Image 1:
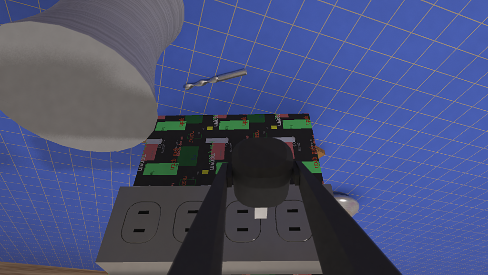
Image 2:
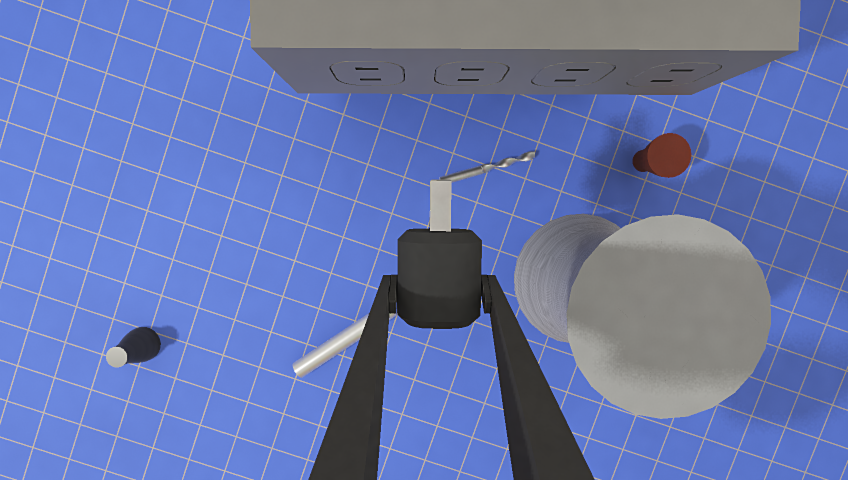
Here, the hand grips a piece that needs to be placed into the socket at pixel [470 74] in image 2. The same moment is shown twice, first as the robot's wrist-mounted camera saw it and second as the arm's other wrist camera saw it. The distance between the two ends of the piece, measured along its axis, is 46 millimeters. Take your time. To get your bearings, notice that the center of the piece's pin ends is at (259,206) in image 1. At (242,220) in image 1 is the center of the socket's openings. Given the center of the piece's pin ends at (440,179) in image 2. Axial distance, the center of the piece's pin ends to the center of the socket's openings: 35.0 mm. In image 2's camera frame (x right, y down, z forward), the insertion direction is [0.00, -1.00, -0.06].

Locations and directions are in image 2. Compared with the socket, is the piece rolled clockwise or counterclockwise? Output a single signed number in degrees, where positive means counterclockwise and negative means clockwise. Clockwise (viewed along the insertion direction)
1

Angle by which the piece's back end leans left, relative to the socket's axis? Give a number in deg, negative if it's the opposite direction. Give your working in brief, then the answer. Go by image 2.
Leading end at (440,179)
30 mm back along its center line: (439,273)
If it were straight, that would be at (440,274)
The difference has a component of 1.0 px left
At about 3.12 px/mm, that's 1.0 / 3.12 = 0.3 mm
Its back end leans asin(0.3 / 30) = 1° that way, so its leading end points right
Answer: 1

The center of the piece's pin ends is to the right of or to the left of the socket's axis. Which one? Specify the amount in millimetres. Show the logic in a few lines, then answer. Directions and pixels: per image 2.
Leading end at (440,179), socket at (470,74)
Gap along the axis ≈ 35.0 mm
Pushed straight in, it lands at (440,66)
Its miss has a component of 29.9 px left
Scale that way ≈ 3.13 px/mm
Offset = 29.9 / 3.13 = 9.6 mm
Answer: 9.6 mm left

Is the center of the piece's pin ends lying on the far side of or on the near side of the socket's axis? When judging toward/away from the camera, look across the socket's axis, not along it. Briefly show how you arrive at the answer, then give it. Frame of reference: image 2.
Image 2: leading end at (440,179), socket at (470,74)
Image 1: leading end at (259,206), socket at (242,220)
Let g be the gap along the axis, d the offset away from image 2's camera, and s the offset to the right in image 2
s ≈ -9.5 mm
In image 2 it looks 31.2 mm out along the axis: 0.97 g + 0.26 d + 0.01 s = 31.2
In image 1 it looks 6.4 mm out along the axis: 0.43 g + 0.9 d - 0.02 s = 6.4
Solving: g = 34.9 mm, d = -9.8 mm
Answer: Near side

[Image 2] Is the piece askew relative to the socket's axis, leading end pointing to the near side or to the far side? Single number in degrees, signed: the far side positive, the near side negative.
-2

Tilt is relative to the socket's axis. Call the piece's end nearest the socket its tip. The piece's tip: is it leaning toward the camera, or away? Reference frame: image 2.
toward

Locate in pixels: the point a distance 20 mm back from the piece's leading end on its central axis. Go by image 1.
(260,185)

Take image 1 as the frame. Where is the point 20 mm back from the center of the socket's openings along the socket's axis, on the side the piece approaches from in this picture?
(241,205)

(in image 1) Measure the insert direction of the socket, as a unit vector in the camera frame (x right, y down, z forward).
[0.02, 0.66, 0.75]

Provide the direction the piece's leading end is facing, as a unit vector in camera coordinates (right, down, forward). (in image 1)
[0.01, 0.69, 0.72]

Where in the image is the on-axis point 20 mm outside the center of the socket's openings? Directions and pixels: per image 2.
(470,136)

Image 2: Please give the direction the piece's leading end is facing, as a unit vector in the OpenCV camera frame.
[0.01, -0.99, -0.10]

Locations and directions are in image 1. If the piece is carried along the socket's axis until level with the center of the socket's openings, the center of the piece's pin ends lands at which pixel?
(258,233)

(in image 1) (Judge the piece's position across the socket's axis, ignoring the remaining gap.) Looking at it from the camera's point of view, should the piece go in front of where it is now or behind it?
behind

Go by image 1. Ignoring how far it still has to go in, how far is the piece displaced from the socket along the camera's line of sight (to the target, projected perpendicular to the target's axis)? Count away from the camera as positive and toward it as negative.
-8.9 mm
